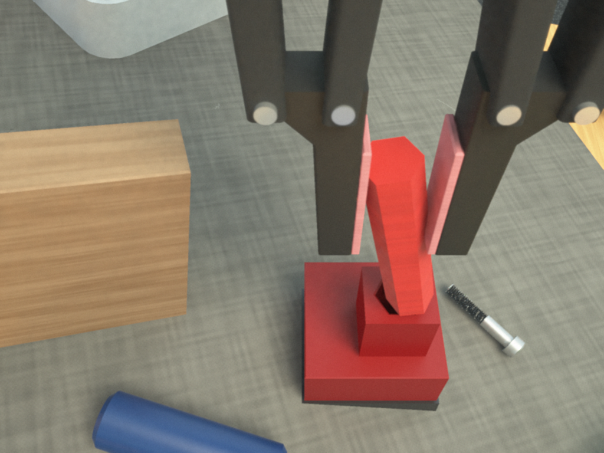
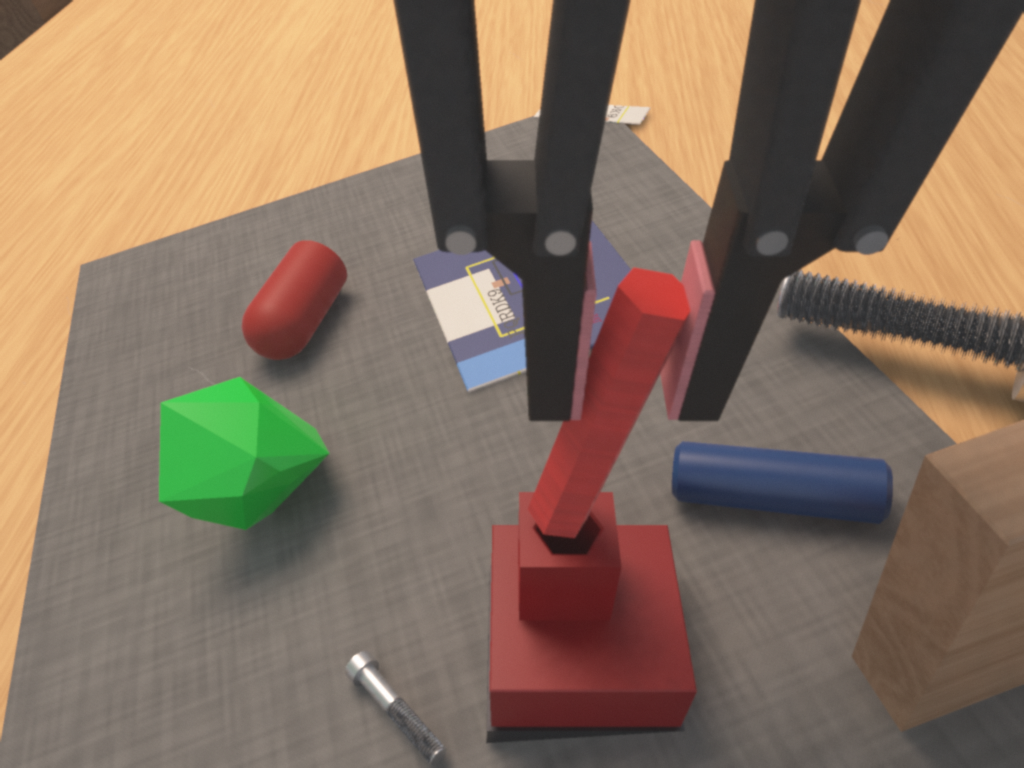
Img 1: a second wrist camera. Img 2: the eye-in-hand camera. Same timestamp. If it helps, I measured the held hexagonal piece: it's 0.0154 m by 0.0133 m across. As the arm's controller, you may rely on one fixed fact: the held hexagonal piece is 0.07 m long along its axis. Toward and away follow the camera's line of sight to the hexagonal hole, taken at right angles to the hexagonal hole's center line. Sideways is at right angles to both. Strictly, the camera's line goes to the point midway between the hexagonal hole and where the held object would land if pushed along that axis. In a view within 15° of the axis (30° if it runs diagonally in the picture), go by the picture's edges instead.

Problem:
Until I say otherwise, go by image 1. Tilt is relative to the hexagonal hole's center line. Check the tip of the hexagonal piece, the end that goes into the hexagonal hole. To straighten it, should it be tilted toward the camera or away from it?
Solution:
Toward the camera
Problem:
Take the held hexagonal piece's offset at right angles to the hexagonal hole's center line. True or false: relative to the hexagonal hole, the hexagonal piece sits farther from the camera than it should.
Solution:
False
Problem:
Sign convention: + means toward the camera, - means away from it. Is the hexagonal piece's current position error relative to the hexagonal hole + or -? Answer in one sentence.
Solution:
The error is +.
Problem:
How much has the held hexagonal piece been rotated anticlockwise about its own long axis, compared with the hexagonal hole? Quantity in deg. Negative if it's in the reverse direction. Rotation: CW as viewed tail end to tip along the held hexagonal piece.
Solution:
0
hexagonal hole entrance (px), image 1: (399,294)
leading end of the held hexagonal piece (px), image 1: (409,296)
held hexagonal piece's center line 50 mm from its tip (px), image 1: (397,209)
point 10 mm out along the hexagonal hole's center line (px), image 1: (404,279)
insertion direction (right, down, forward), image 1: [0.00, 0.57, 0.82]
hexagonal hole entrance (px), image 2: (568,527)
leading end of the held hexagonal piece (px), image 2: (557,512)
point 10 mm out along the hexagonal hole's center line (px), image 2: (570,504)
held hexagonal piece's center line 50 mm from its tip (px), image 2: (622,370)
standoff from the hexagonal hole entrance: 3.0 mm
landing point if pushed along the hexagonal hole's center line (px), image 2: (557,519)
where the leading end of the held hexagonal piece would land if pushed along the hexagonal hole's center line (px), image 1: (408,300)
